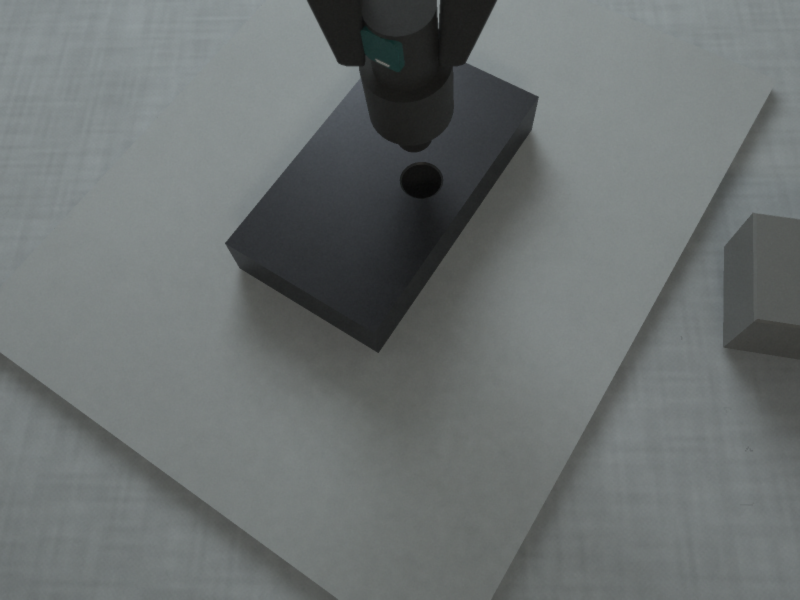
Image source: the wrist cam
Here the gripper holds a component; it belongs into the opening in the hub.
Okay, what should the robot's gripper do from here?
Swing the component's rear end 3° right and 5° farther from the camera, pivoting on its tip. Move the component 1 mm right and 8 mm closer to the camera. Then slide it straight in.

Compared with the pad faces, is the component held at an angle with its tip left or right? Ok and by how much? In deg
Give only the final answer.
Right, 5°
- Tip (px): (414, 137)
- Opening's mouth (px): (421, 180)
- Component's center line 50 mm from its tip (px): (398, 4)
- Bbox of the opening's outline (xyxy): [401, 163, 441, 197]
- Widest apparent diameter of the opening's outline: 40 px
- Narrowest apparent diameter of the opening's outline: 34 px
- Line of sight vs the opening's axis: 33°
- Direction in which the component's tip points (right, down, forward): [0.09, 0.31, 0.95]
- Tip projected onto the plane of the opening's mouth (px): (415, 157)
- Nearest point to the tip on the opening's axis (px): (421, 161)
